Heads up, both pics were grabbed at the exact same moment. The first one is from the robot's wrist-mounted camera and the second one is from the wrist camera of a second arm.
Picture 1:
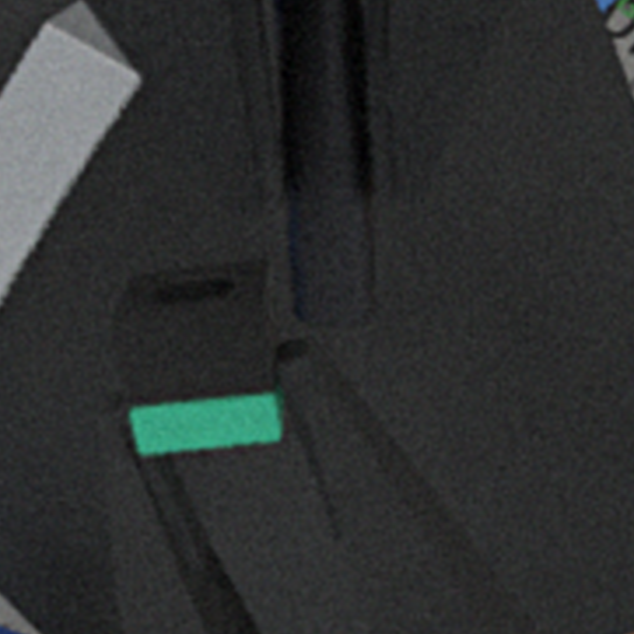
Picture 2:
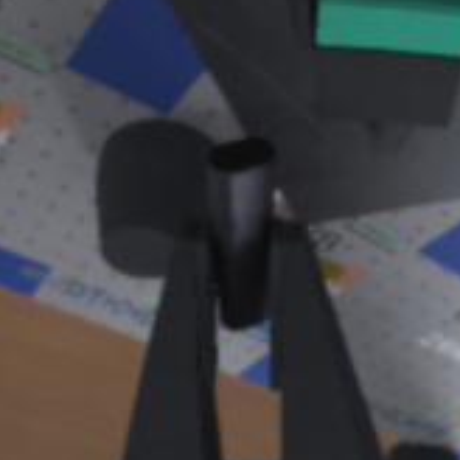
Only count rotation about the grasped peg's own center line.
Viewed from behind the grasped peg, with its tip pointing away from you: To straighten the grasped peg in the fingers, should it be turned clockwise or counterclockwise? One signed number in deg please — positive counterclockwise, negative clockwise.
22
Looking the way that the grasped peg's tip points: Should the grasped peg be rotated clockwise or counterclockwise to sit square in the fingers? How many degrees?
counterclockwise, 22°
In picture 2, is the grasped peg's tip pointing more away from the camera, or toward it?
toward
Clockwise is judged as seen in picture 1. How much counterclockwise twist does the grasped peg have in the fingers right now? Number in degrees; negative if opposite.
-22
